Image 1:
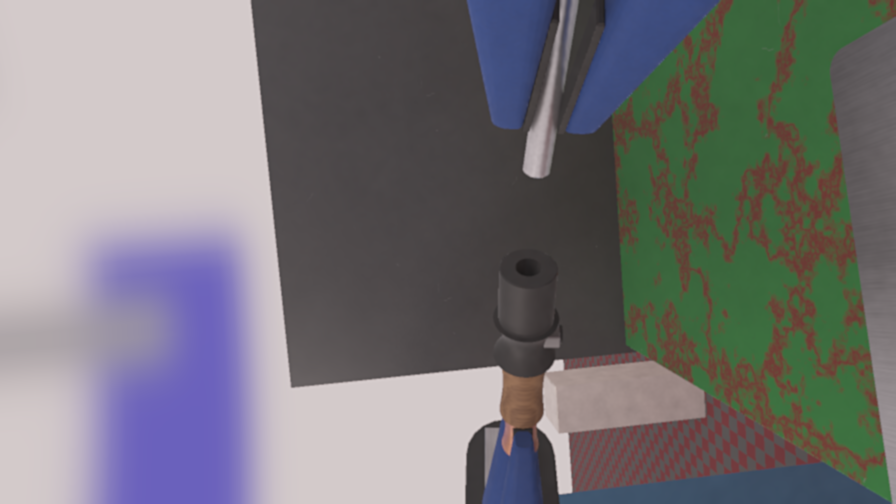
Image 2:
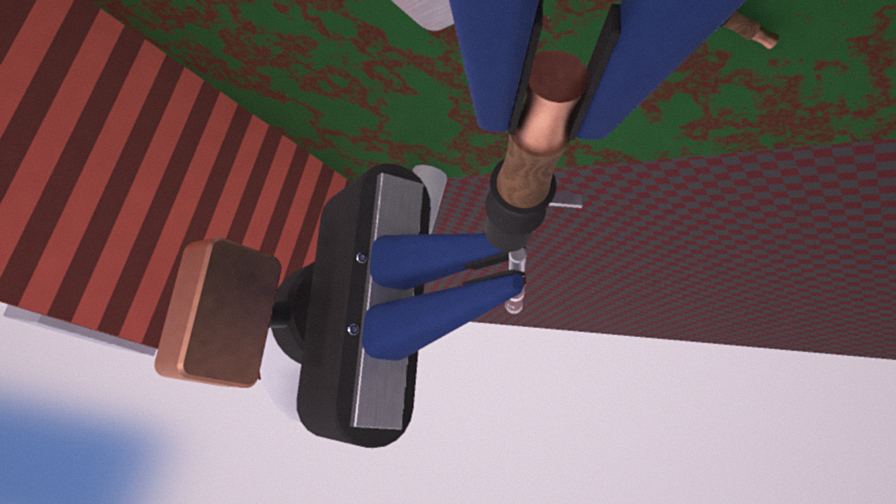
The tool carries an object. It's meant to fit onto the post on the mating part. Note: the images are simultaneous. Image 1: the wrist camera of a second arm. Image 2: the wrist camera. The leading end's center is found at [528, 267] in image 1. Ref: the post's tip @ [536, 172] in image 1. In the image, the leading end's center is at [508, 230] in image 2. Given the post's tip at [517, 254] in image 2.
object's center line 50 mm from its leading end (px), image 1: [522, 400]
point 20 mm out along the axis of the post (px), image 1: [523, 251]
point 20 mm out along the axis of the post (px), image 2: [519, 236]
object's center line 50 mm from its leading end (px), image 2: [537, 139]
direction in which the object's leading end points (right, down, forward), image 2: [-0.03, 0.34, 0.94]
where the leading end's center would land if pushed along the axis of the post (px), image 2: [508, 250]
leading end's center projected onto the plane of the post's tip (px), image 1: [542, 180]
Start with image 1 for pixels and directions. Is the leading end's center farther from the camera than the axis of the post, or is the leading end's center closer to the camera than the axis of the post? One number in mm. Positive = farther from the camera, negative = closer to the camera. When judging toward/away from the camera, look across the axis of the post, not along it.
-3
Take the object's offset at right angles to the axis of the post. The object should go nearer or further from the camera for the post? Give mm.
Further, 3 mm.
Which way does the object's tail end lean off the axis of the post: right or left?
right
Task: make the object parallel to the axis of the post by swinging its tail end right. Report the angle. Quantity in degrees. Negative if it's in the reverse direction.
-5
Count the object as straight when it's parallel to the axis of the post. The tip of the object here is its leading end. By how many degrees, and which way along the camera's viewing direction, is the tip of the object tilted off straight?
7° toward the camera
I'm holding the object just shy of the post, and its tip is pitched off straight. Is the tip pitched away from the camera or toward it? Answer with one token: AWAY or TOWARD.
TOWARD
